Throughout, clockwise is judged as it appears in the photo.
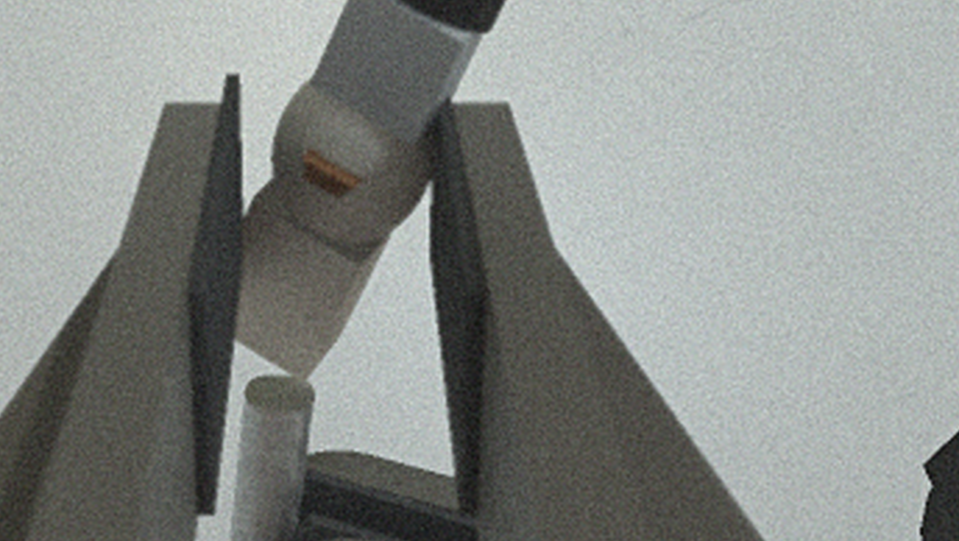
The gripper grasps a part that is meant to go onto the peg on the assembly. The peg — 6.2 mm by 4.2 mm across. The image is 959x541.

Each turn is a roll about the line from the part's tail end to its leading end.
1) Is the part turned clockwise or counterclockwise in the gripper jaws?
Clockwise
